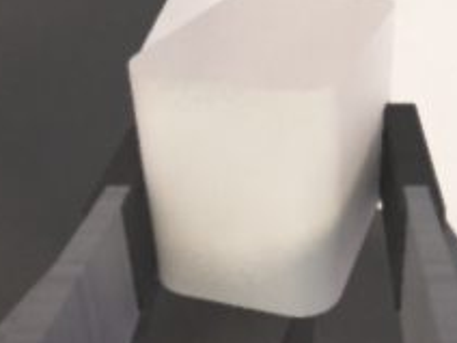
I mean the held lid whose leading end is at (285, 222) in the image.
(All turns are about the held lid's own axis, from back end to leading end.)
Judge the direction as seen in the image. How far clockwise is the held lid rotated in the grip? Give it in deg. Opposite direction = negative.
+16

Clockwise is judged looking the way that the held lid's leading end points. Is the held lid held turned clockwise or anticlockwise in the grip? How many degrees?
clockwise, 16 degrees
